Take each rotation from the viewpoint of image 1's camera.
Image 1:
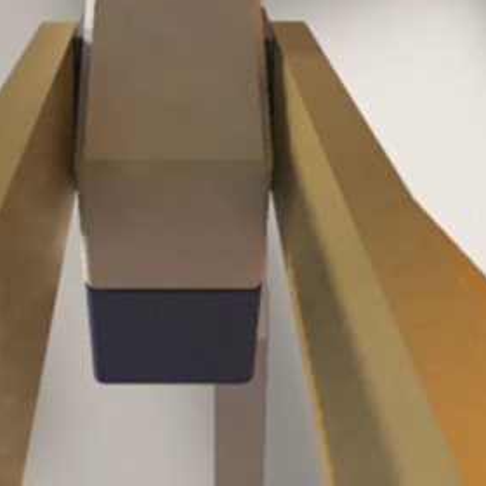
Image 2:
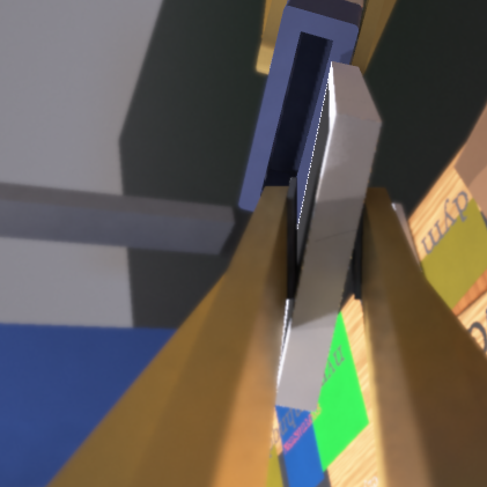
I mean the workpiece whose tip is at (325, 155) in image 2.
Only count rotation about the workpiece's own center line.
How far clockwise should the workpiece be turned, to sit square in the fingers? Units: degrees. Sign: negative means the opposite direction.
11
